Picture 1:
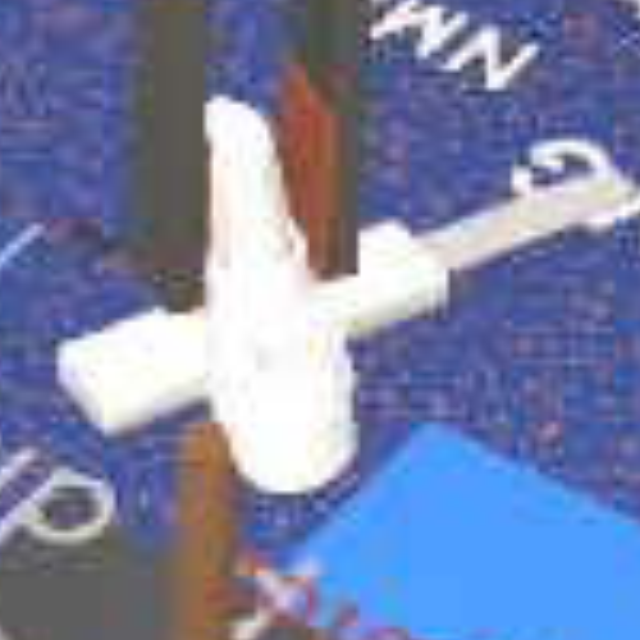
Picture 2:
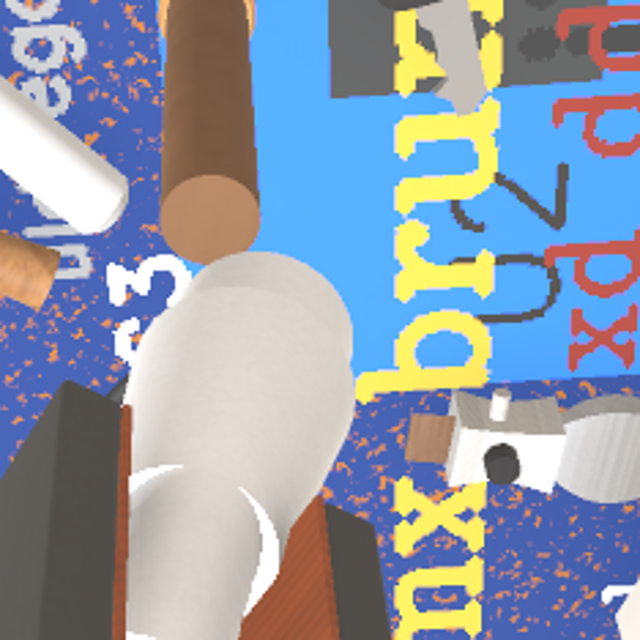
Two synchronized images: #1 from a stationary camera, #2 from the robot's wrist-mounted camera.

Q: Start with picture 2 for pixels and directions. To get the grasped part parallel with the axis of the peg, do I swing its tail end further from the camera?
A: yes
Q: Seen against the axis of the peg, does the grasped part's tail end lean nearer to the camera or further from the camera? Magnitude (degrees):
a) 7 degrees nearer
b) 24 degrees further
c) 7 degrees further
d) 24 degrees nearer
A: a
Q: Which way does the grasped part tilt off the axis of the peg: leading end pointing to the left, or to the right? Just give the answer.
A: right
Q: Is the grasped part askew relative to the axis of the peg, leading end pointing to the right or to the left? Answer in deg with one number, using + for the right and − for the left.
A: 10
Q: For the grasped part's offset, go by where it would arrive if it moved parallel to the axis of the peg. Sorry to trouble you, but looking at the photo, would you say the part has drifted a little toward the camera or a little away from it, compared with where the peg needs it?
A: away
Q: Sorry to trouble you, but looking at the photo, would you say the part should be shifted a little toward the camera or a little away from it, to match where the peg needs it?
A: toward
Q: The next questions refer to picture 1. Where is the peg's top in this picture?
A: [210, 439]
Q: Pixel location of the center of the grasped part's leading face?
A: [295, 446]
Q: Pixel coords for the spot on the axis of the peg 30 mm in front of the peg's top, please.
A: [217, 293]
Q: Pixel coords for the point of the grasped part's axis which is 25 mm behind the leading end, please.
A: [269, 334]
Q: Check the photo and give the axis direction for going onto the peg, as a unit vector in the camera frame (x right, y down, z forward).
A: [-0.01, 0.84, 0.54]
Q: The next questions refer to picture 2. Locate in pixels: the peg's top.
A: [210, 220]
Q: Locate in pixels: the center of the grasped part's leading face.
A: [262, 335]
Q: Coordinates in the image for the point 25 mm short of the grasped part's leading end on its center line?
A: [221, 447]
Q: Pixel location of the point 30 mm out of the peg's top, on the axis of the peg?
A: [212, 380]
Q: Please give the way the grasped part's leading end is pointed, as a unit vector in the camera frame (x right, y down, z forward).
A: [0.20, -0.50, 0.84]
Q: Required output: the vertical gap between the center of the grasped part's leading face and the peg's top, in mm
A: 2
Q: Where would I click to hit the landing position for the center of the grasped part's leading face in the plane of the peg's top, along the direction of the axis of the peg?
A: [261, 323]
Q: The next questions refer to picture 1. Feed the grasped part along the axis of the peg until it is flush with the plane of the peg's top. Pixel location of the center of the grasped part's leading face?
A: [294, 457]
